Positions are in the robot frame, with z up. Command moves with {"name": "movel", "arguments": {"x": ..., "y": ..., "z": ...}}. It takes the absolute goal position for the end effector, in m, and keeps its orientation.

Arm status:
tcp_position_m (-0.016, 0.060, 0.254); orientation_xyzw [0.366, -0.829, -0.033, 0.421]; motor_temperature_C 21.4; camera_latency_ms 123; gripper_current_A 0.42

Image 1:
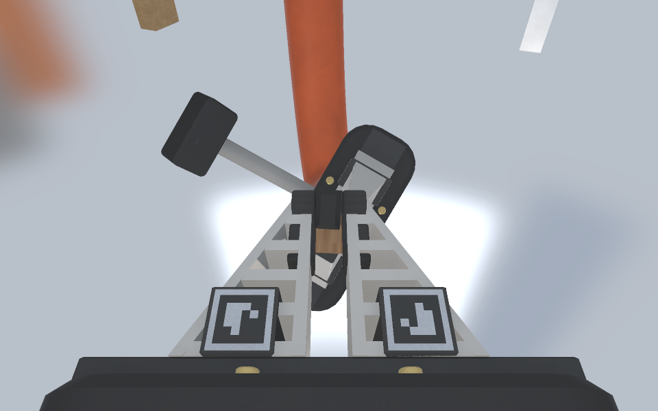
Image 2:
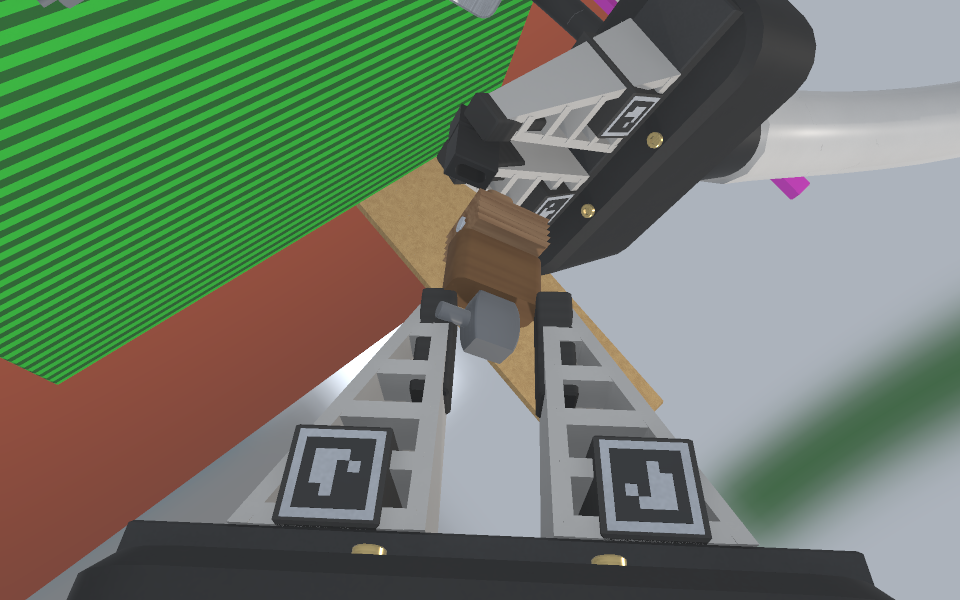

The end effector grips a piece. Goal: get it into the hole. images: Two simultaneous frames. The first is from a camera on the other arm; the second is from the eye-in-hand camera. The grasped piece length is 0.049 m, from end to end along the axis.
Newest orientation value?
[0.366, -0.829, -0.033, 0.421]
